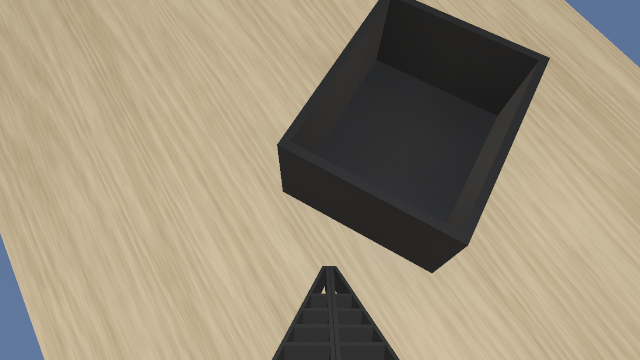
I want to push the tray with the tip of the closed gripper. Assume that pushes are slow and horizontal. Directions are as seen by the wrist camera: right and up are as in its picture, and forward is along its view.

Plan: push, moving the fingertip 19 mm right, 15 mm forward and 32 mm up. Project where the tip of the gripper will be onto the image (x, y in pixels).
[368, 202]

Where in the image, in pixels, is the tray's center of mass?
[406, 134]

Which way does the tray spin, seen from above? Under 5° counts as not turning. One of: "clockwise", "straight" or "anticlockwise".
straight

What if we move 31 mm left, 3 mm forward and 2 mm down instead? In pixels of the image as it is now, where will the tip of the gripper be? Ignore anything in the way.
[260, 279]
